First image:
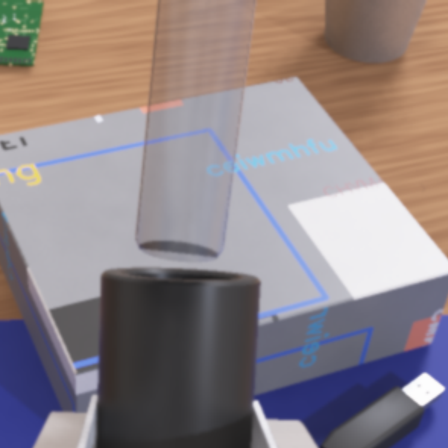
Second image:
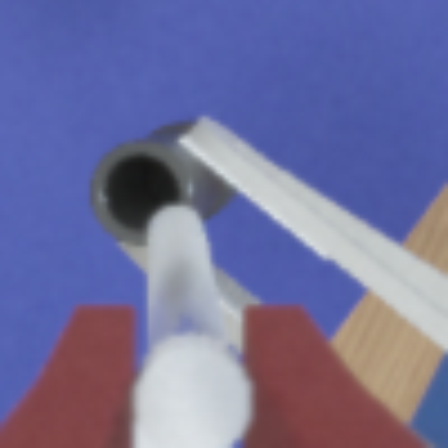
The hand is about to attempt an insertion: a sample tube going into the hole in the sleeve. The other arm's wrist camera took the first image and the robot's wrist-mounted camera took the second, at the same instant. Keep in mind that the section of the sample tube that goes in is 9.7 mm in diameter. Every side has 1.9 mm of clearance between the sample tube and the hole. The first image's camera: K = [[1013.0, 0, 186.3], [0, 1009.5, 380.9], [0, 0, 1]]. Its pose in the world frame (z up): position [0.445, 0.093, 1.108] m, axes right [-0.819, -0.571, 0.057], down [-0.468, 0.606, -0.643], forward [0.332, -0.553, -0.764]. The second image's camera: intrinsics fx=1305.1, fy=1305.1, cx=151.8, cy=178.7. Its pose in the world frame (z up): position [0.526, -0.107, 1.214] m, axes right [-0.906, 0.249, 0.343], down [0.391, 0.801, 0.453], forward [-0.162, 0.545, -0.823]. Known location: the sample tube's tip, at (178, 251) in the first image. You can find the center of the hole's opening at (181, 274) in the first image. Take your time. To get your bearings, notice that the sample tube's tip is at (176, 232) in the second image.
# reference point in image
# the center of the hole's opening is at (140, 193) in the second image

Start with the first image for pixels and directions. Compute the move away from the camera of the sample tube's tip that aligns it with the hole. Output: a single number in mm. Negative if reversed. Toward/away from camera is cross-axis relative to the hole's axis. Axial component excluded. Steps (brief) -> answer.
The first image: tip at (178, 251), hole at (181, 274)
The second image: tip at (176, 232), hole at (140, 193)
Let g be the gap along the axis, d the offset away from the first image's camera, and s the offset to the right in the first image
s ≈ -0.4 mm
In the first image it looks 2.5 mm out along the axis: 1.0 g + 0.08 d = 2.5
In the second image it looks 8.7 mm across the axis (down is positive): -0.9 d - 0.43 s = 8.7
Solving: g = 3.3 mm, d = -9.5 mm
Answer: 9.5
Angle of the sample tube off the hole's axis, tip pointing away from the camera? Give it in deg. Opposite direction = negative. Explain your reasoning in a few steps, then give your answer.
If it were straight, the sample tube would be seen about 87° from end-on
It's seen about 76° from end-on
Its rear end leans 87 - 76 = 11° closer to the camera, so its tip points farther from the camera
Answer: 11
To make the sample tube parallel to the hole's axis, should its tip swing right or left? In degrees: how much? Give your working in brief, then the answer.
Tip at (178, 251)
20 mm back along its center line: (200, 59)
If it were straight, that would be at (186, 59)
The difference has a component of 13.3 px right
At about 9.72 px/mm, that's 13.3 / 9.72 = 1.4 mm
Its rear end leans asin(1.4 / 20) = 4° that way, so its tip points left
Answer: 4 degrees right
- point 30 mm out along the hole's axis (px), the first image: (192, 8)
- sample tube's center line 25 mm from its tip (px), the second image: (179, 262)
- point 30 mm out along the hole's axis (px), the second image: (102, 211)
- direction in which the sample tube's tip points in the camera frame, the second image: [0.00, -0.15, 0.99]
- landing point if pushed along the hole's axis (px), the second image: (179, 229)
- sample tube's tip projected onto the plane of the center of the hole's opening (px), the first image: (177, 281)
